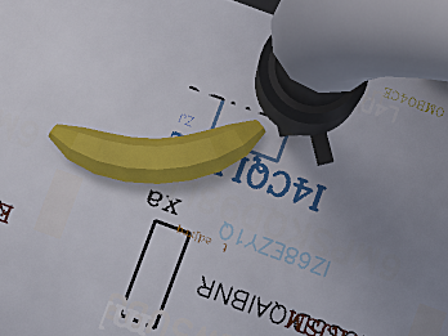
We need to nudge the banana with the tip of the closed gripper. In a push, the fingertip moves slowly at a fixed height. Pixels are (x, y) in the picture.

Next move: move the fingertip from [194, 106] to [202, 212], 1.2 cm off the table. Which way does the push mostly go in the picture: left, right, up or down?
down

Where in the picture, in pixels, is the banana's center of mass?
[157, 153]

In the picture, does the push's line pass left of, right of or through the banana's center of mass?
Right of it

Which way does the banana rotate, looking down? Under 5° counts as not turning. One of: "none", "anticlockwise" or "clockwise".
clockwise
